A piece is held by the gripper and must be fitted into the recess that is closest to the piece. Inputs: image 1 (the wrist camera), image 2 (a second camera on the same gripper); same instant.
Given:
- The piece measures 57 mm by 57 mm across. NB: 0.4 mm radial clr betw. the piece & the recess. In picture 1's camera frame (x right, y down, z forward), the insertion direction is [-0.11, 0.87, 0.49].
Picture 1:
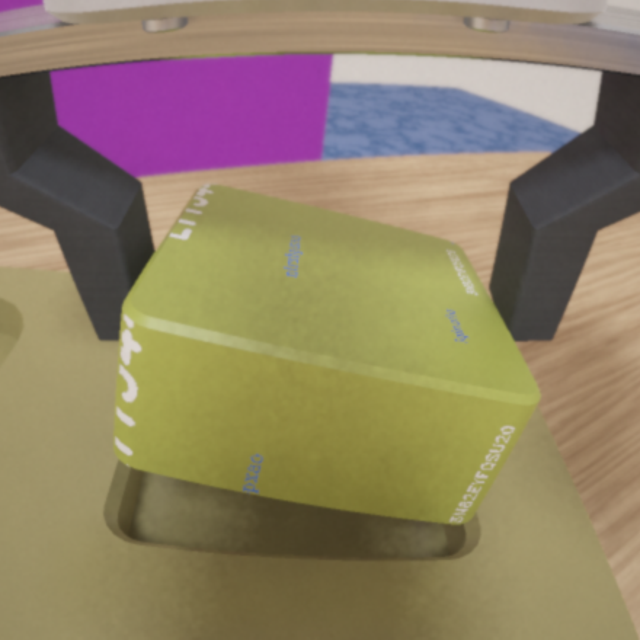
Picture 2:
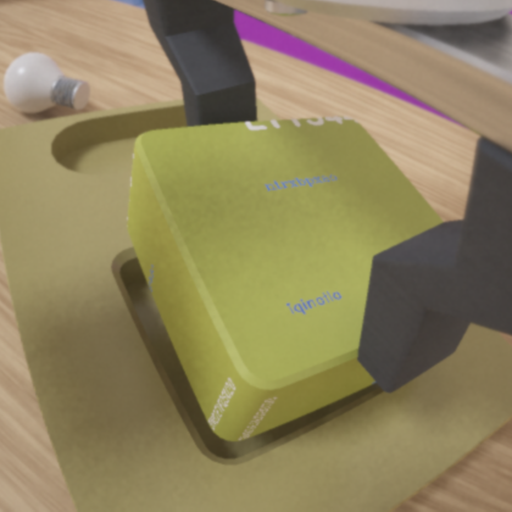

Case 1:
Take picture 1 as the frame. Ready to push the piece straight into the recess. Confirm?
Not yet. Tilt the piece's upper end 8 deg to the left and 3 deg toward the viewer, pivoting on its lower end. Move the piece 0.6 mm to the left and 1.1 mm toward the viewer. Then slide it straight in.
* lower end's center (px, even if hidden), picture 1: (302, 391)
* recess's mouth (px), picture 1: (295, 423)
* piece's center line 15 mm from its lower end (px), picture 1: (322, 323)
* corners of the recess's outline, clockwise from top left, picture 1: (171, 327), (419, 346), (475, 549), (109, 530)
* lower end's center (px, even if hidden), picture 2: (281, 289)
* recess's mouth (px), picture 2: (270, 308)
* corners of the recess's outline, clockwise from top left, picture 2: (113, 257), (304, 208), (434, 353), (218, 463)
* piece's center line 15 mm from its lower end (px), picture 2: (302, 247)
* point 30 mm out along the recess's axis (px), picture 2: (295, 209)
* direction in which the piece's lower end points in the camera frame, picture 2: [-0.30, 0.67, 0.67]
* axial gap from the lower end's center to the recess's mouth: 7.0 mm
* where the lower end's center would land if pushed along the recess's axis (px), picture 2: (276, 308)
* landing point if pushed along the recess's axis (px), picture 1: (299, 419)
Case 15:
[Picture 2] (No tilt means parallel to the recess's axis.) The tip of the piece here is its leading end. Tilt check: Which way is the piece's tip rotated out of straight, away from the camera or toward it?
The tip is rotated 4° away from the camera.
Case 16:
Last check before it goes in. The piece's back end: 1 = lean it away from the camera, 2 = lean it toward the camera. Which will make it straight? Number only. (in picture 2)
1
